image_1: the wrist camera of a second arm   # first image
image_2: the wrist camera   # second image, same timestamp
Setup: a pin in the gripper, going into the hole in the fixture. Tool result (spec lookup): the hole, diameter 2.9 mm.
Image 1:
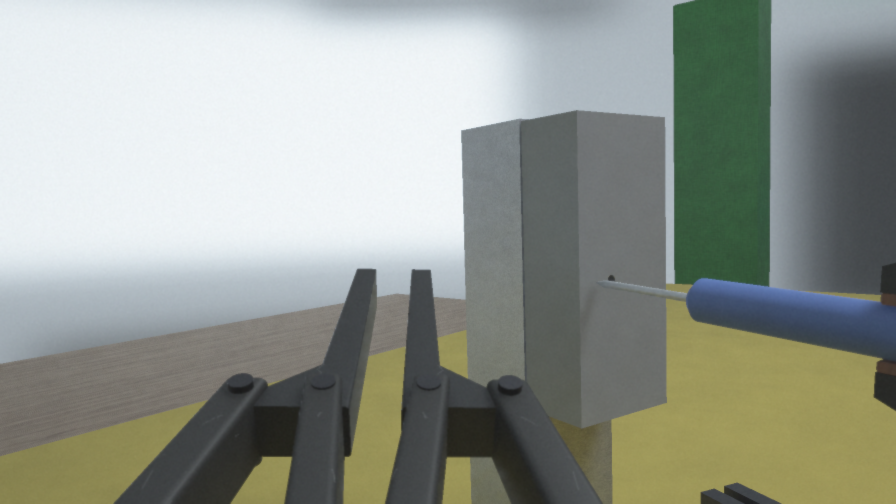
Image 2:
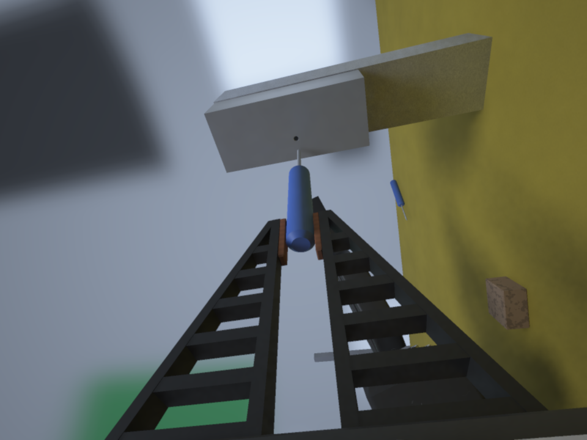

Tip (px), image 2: (298, 149)
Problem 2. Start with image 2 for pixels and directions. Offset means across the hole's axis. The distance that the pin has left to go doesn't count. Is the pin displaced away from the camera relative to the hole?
Yes
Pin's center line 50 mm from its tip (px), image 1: (762, 310)
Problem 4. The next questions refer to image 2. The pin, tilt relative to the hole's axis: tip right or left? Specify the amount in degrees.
Left, 2°
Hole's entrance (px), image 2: (296, 138)
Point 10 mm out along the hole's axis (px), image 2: (295, 144)
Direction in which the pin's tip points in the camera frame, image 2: [0.01, -0.57, 0.82]
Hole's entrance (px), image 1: (611, 280)
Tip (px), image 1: (596, 282)
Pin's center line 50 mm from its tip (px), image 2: (299, 189)
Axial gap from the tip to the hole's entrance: 0 mm
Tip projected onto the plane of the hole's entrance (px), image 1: (595, 282)
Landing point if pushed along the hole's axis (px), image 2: (298, 148)
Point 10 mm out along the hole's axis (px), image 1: (638, 282)
